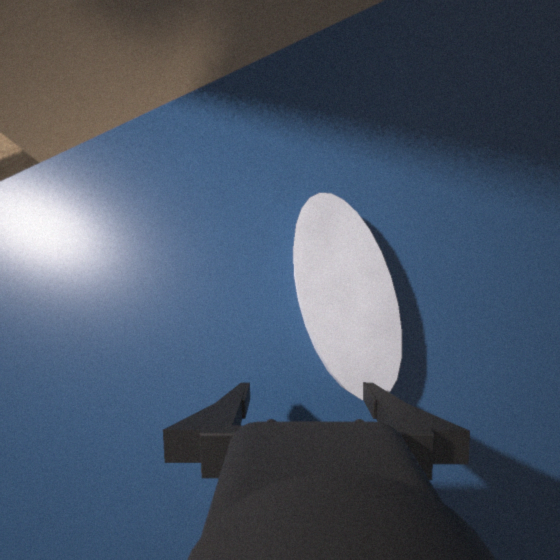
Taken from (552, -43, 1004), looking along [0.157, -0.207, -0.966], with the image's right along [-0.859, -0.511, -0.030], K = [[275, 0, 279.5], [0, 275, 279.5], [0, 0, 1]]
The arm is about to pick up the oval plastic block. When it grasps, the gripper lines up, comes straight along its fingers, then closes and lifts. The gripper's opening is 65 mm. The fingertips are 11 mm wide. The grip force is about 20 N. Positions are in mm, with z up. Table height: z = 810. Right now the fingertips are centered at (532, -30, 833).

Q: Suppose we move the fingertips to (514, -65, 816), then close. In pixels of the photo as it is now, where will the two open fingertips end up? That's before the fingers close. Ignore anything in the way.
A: (305, 354) and (406, 353)

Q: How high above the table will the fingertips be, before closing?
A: 6 mm

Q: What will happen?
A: It's held firmly, and lifts cleanly.

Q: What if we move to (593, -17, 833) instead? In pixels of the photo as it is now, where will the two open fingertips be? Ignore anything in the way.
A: (154, 355) and (261, 354)
